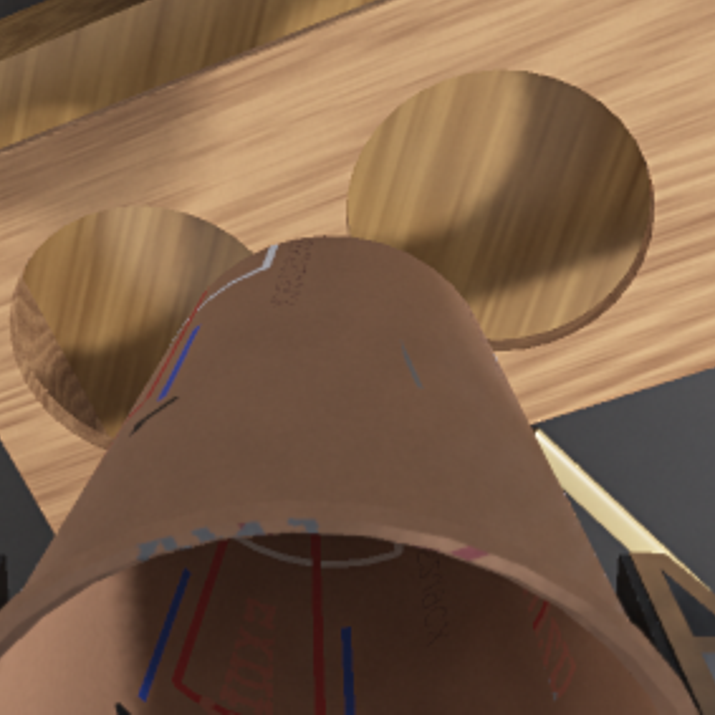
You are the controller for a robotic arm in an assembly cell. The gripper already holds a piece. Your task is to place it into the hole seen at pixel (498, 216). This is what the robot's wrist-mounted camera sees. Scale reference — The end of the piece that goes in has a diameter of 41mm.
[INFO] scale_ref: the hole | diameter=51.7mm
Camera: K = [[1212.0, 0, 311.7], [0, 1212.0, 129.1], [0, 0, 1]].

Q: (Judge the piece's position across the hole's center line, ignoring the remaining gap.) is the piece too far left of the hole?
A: yes
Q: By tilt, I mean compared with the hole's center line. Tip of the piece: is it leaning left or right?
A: Left.
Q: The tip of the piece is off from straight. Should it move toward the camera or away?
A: toward
